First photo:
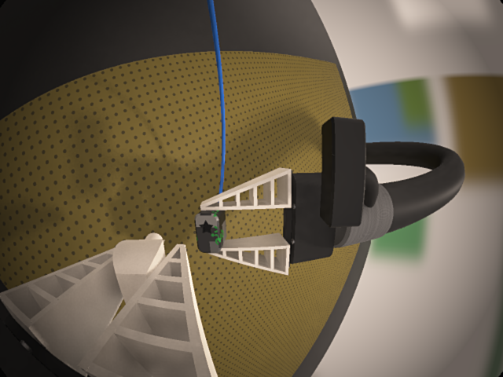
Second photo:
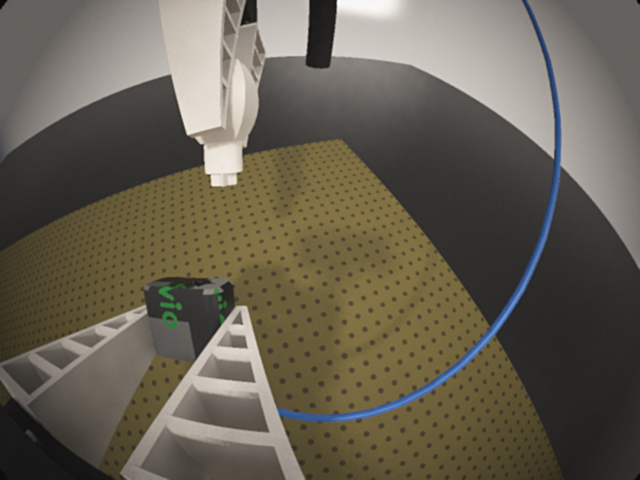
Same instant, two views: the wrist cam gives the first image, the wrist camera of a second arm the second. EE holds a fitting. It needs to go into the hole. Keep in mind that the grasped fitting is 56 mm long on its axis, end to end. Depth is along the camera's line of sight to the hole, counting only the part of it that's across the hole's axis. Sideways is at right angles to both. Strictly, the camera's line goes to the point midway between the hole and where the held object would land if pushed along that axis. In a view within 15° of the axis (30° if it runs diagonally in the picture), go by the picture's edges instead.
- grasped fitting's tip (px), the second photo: (224, 184)
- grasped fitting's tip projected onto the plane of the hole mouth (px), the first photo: (180, 223)
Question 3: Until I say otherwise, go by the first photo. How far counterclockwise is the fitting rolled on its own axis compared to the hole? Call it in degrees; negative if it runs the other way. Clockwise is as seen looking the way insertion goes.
0
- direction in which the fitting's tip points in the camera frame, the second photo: [-0.04, 0.92, 0.39]
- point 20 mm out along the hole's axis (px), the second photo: (197, 229)
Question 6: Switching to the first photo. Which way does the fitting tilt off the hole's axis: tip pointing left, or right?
left
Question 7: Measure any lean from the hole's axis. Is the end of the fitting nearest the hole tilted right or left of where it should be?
left
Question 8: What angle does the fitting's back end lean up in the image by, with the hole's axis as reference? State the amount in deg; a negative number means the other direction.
3
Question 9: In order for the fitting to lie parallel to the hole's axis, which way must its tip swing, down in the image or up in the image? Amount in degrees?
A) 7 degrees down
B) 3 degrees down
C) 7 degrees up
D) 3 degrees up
D
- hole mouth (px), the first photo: (206, 227)
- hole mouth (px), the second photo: (200, 282)
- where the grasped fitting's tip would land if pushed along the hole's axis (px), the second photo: (226, 272)
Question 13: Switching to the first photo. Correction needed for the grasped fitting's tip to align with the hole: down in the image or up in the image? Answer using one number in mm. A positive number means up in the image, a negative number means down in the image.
-1.8
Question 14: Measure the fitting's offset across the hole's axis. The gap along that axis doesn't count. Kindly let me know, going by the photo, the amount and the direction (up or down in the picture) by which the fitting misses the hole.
Up, 1.8 mm
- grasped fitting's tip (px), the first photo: (156, 242)
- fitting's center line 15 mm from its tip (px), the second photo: (223, 151)
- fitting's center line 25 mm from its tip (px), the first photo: (149, 259)
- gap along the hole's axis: 40.2 mm
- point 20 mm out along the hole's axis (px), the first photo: (198, 236)
